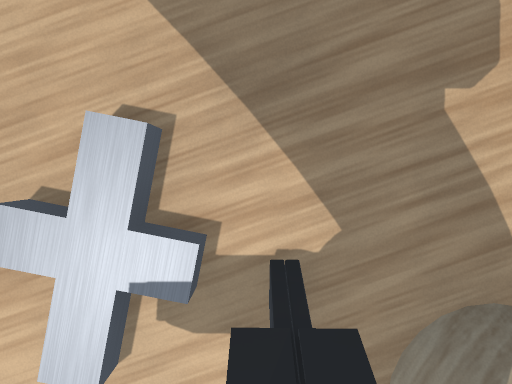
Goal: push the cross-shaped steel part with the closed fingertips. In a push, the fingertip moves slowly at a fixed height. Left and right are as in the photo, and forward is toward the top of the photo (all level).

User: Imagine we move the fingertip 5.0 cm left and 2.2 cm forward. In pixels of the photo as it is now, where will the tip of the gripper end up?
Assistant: (141, 219)

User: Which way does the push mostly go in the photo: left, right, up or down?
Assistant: left

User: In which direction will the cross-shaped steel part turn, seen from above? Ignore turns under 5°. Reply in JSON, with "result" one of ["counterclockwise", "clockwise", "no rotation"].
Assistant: {"result": "counterclockwise"}

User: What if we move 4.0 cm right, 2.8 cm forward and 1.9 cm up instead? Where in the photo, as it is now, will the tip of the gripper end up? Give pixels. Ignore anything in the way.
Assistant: (418, 205)

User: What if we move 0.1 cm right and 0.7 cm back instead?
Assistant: (287, 301)

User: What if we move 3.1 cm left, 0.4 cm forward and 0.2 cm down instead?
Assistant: (196, 269)

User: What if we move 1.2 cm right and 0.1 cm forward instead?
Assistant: (318, 277)
